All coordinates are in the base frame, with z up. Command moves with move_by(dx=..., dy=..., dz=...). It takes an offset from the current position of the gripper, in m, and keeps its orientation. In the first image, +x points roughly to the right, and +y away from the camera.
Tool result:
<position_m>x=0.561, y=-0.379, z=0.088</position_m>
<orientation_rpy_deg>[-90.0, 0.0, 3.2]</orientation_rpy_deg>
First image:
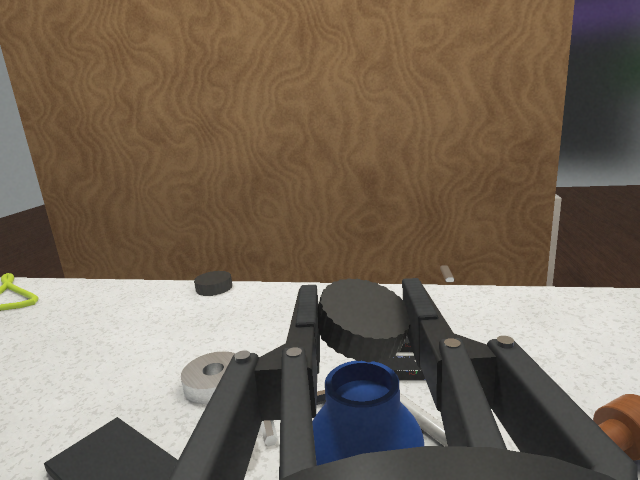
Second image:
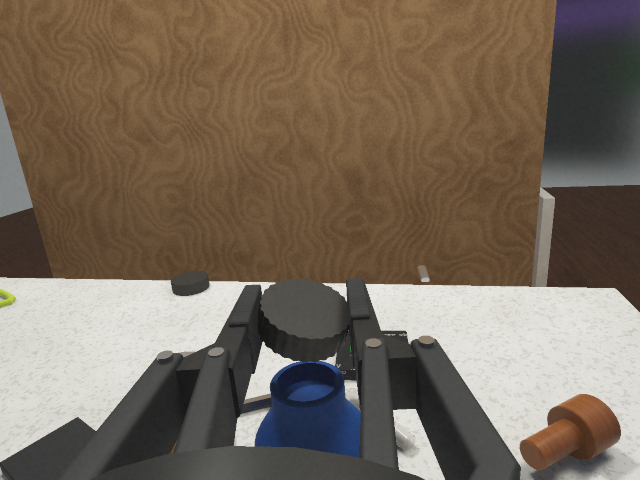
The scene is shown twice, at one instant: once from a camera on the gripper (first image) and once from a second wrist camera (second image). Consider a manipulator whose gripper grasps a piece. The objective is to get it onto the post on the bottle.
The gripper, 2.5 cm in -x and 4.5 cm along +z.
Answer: move_by(dx=-0.025, dy=0.000, dz=0.045)
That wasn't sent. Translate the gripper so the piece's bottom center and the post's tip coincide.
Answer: move_by(dx=0.000, dy=0.001, dz=-0.025)
